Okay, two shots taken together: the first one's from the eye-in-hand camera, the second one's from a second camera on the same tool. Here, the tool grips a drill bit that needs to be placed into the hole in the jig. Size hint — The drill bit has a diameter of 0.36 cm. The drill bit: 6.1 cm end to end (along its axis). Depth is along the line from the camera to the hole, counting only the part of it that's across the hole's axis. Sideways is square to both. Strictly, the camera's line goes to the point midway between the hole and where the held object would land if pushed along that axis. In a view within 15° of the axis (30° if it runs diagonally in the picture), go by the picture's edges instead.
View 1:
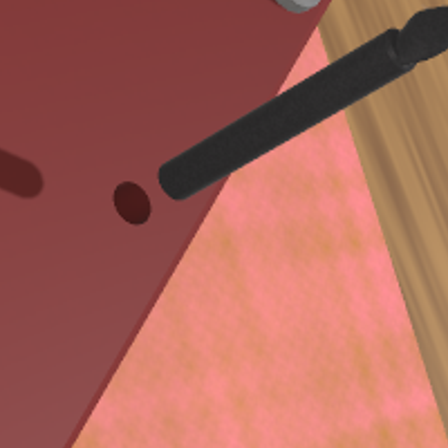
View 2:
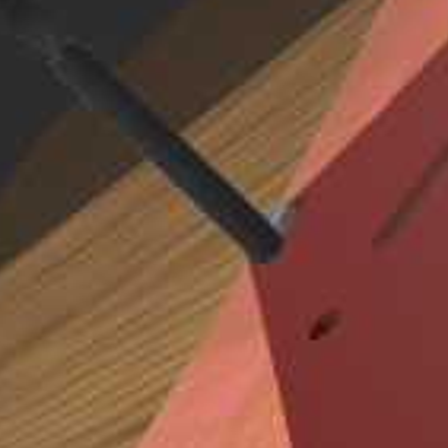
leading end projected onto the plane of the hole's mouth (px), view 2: [328, 309]

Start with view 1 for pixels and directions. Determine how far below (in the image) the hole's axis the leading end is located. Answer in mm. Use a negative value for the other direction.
0

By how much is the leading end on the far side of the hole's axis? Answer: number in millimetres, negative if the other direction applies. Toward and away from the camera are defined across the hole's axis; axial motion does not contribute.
-2
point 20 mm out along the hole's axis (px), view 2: [177, 176]
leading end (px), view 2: [271, 251]
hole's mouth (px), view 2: [324, 323]
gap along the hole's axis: 8 mm
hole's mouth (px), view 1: [132, 203]
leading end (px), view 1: [171, 183]

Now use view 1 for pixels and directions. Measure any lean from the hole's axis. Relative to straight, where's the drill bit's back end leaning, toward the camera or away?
It's leaning away from the camera.
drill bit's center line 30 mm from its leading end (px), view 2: [39, 30]
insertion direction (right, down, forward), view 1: [-0.72, 0.29, 0.63]
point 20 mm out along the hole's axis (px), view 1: [279, 126]
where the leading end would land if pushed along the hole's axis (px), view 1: [115, 212]

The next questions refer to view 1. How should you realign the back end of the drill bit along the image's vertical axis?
Tilt it down
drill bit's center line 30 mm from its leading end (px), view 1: [428, 33]

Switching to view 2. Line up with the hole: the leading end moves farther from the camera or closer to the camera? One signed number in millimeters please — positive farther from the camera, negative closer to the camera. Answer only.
-2
